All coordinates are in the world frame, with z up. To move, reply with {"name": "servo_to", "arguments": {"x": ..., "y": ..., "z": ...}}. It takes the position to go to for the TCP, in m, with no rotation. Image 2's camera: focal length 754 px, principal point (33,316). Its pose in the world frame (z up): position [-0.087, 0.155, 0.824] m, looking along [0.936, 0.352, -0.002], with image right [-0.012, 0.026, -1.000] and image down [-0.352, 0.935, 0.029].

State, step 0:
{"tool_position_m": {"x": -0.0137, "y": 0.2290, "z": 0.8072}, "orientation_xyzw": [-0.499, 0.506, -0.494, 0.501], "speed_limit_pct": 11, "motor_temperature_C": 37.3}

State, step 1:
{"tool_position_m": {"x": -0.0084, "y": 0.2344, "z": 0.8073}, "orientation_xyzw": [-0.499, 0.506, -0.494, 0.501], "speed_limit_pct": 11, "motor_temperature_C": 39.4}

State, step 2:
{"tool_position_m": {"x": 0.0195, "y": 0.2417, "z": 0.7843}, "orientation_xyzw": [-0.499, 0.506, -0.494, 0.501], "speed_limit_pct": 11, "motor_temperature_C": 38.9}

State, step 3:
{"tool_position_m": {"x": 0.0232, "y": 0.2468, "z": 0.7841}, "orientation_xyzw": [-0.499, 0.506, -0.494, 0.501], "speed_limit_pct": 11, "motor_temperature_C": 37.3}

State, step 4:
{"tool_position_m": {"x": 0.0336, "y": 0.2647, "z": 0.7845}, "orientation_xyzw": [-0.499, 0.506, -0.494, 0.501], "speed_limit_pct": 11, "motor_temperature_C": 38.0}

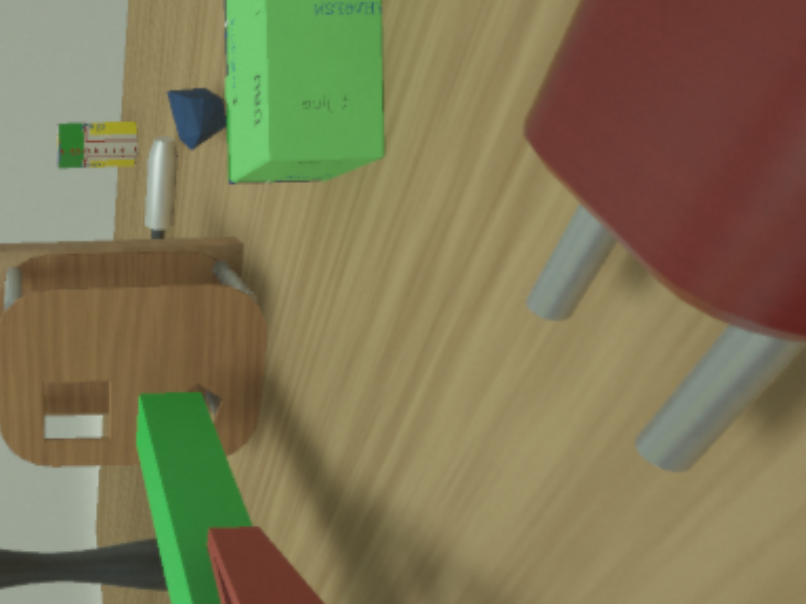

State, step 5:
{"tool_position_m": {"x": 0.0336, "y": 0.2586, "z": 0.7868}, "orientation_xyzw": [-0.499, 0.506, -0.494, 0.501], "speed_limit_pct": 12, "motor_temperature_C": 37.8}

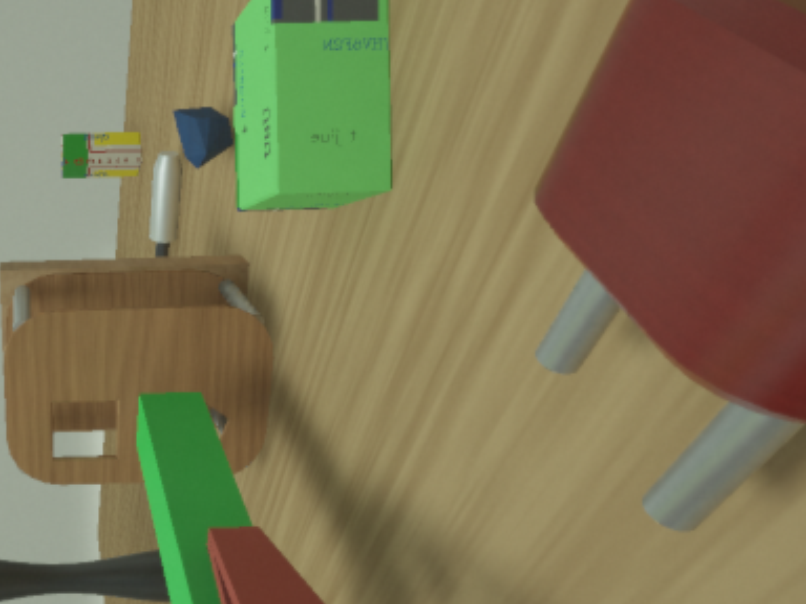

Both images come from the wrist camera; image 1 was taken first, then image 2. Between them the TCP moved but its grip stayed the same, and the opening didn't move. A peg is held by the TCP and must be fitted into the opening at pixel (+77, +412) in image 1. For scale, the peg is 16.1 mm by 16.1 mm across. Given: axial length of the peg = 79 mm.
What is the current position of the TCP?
{"x": 0.0336, "y": 0.2586, "z": 0.7868}
